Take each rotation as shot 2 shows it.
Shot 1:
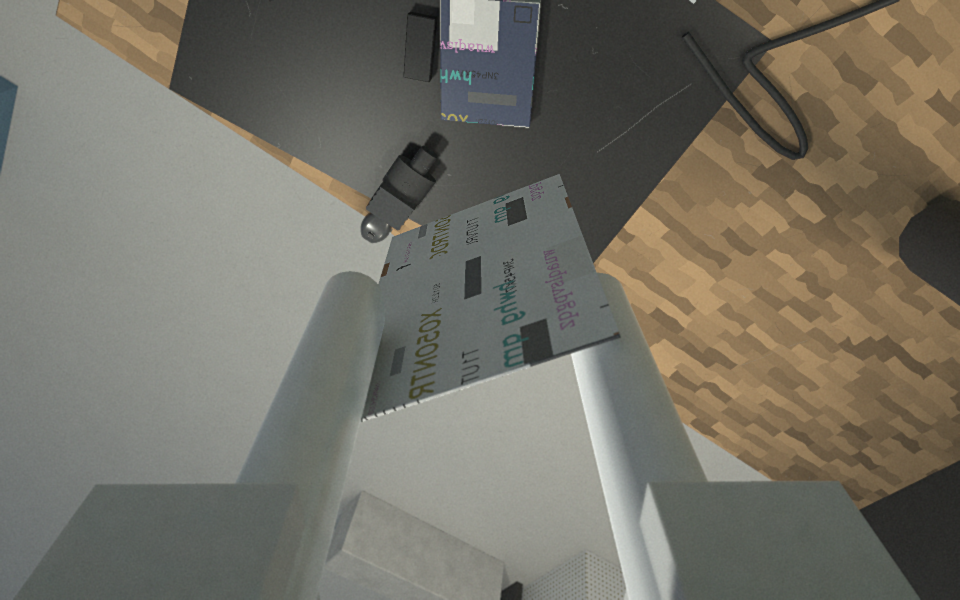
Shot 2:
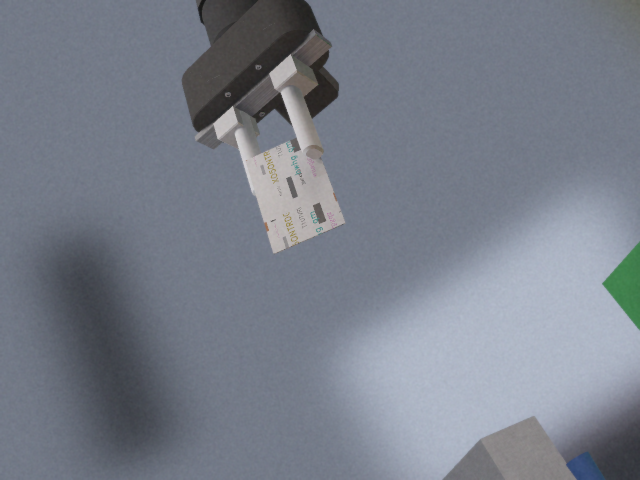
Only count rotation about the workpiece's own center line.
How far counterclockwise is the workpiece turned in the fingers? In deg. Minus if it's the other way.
-22
